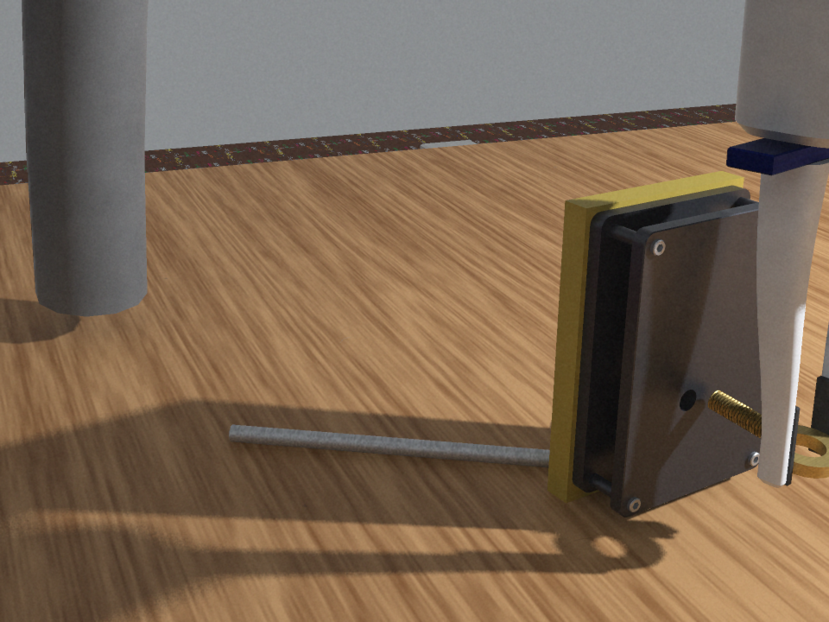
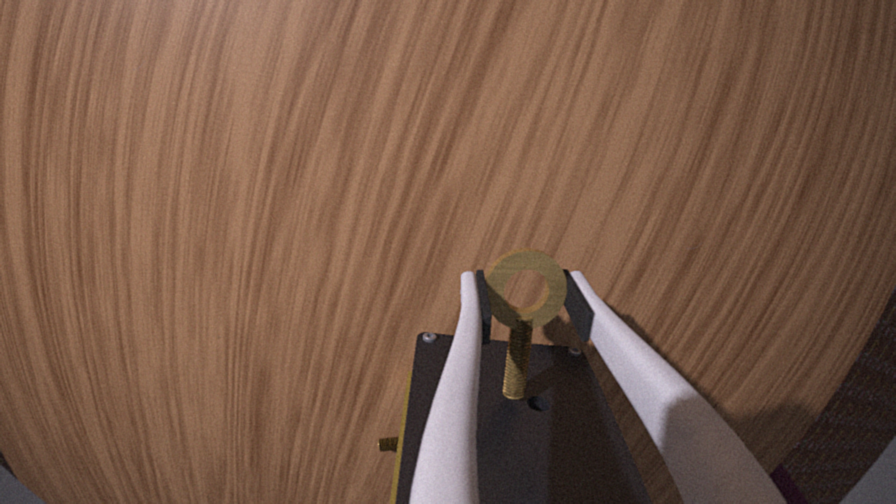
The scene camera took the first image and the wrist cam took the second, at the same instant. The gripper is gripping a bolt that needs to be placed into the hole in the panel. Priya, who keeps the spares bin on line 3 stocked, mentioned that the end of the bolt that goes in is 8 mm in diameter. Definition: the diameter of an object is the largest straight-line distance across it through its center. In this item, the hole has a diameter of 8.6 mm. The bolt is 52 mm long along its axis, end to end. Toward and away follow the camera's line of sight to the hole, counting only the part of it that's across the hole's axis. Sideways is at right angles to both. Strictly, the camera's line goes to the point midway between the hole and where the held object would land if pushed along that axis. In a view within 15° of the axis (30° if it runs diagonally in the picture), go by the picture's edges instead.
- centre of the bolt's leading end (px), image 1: (714, 399)
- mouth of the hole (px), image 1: (688, 400)
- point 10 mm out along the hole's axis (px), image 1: (708, 410)
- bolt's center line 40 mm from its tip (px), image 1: (805, 452)
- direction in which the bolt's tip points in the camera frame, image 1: [-0.63, -0.41, 0.66]
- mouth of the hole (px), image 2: (538, 403)
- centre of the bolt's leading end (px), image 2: (513, 393)
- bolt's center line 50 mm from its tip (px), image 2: (528, 256)
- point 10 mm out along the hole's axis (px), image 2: (545, 382)
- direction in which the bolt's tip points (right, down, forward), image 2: [-0.04, 0.97, 0.23]
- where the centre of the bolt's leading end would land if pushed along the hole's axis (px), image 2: (511, 400)
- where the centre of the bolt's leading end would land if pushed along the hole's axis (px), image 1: (706, 395)
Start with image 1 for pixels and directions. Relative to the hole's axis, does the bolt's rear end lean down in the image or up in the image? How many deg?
down, 3°
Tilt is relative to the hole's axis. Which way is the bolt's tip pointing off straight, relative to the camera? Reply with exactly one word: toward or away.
toward
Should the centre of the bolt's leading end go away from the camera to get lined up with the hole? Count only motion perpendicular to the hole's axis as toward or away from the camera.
no
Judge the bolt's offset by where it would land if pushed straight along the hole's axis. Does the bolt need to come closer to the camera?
Yes.
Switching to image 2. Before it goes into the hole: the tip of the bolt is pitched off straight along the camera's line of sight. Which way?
Toward the lens
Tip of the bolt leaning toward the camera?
Yes
